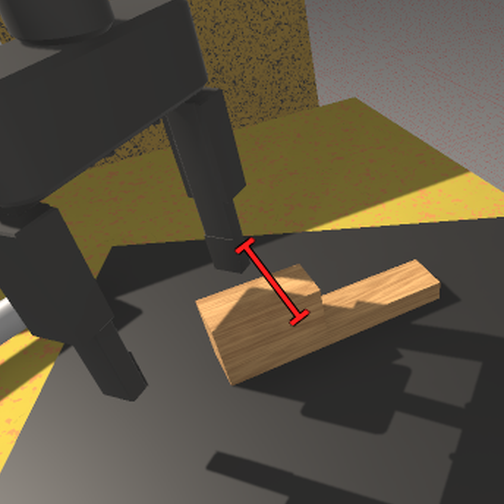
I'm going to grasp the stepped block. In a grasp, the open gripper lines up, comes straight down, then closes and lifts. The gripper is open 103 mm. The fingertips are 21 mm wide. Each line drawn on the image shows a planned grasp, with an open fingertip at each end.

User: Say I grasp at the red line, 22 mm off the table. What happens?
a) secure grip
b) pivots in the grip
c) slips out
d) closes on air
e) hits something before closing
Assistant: e
